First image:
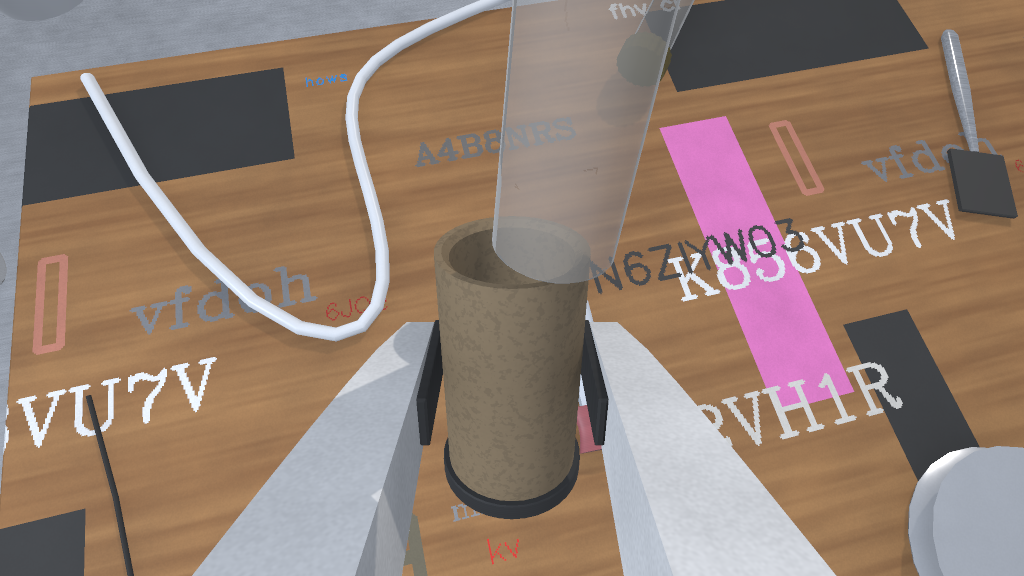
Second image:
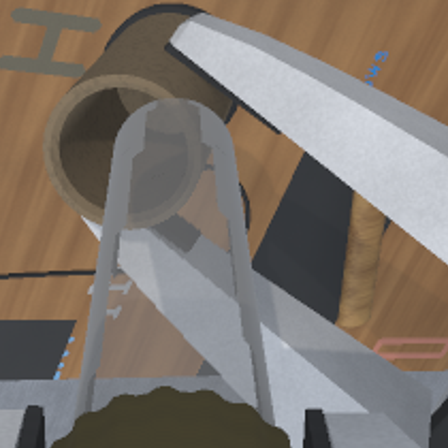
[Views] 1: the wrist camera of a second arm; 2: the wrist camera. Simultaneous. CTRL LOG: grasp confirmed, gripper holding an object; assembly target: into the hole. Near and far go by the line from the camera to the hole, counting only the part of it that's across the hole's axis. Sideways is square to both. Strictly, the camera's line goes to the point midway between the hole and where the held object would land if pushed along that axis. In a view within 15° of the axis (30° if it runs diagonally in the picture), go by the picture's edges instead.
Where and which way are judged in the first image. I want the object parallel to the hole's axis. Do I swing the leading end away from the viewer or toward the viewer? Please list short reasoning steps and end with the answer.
If it were straight, the object would be seen about 63° from end-on
It's seen about 56° from end-on
Its back end leans 63 - 56 = 7° toward the viewer, so its leading end points away from the viewer
Answer: toward
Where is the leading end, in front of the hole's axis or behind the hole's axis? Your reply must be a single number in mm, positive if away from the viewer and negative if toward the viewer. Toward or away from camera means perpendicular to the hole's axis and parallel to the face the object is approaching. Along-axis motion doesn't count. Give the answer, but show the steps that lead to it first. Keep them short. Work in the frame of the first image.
The first image: leading end at [552, 249], hole at [512, 248]
The second image: leading end at [173, 155], hole at [121, 154]
Let g be the gap along the axis, d the offset away from the first image's camera, and s the offset to the right in the first image
s ≈ 7.8 mm
In the first image it looks -0.1 mm out along the axis: 0.89 g + 0.46 d - 0.02 s = -0.1
In the second image it looks 8.2 mm across the axis (right is positive): -1.0 d + 0.07 s = 8.2
Solving: g = 4.0 mm, d = -7.7 mm
Answer: -7.7
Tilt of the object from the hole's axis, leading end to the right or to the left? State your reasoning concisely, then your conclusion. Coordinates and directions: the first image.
Leading end at [552, 249]
30 mm back along its center line: [580, 86]
If it were straight, that would be at [560, 78]
The difference has a component of 18.9 px to the right
At about 6.53 px/mm, that's 18.9 / 6.53 = 2.9 mm
Its back end leans asin(2.9 / 30) = 6° that way, so its leading end points to the left
Answer: left
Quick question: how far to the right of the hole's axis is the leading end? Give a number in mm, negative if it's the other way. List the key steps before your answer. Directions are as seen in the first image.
Leading end at [552, 249], hole at [512, 248]
Gap along the axis ≈ 4.0 mm
Pushed straight in, it lands at [551, 267]
Its miss has a component of 40.0 px to the right
Scale that way ≈ 5.16 px/mm
Offset = 40.0 / 5.16 = 7.8 mm
Answer: +7.8
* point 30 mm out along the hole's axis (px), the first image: [512, 93]
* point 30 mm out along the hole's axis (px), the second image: [85, 208]
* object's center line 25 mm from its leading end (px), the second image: [173, 201]
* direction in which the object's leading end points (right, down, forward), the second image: [0.03, -0.41, 0.91]
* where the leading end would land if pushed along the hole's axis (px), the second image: [177, 148]
